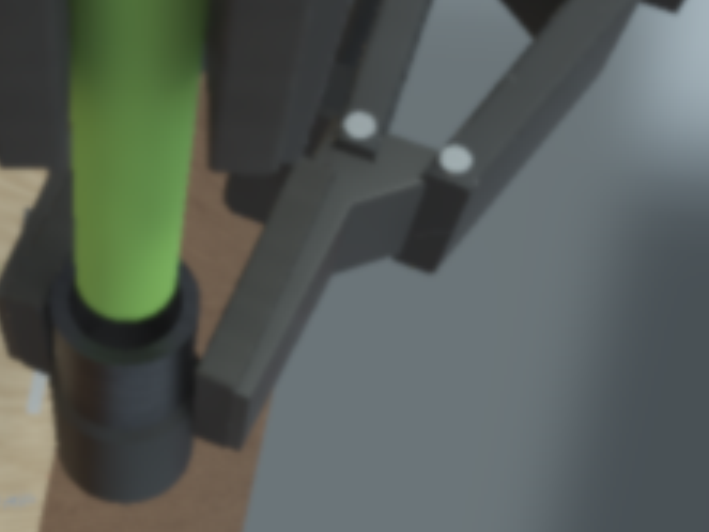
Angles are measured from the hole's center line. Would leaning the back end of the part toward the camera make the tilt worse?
Yes

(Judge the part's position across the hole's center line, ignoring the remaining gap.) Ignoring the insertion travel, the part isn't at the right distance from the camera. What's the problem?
It's too close to the camera.
